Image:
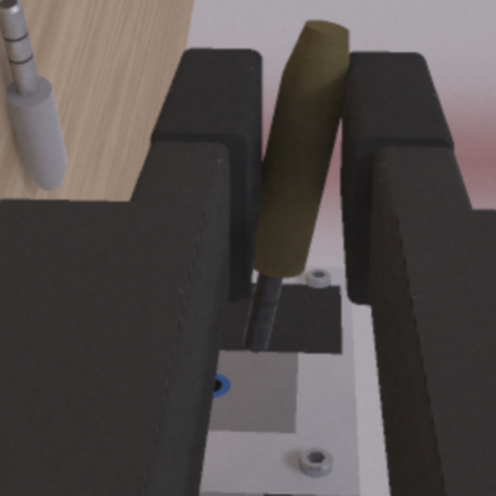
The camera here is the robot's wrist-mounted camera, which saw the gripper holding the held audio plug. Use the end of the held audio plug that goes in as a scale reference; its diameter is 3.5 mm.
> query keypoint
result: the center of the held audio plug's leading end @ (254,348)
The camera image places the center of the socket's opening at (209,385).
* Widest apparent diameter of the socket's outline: 26 px
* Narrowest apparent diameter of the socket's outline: 15 px
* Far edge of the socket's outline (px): (209,377)
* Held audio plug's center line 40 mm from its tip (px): (314,83)
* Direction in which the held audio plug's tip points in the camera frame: [-0.20, 0.92, 0.33]
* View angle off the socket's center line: 56°
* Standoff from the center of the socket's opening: 7.2 mm
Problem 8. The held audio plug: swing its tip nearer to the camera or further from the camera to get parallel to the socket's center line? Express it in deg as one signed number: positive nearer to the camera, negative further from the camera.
1
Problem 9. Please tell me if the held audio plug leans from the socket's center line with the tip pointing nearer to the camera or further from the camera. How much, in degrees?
Further, 1°
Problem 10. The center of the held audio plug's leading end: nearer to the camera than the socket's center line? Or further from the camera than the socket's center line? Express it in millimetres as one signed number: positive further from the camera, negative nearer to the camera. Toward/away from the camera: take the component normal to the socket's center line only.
-1.8
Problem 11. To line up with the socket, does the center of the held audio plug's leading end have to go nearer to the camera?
No
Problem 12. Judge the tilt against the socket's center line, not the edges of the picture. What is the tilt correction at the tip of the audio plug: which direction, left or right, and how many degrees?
Right, 11°
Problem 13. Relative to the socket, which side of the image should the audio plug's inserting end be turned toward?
Right
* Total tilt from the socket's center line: 11°
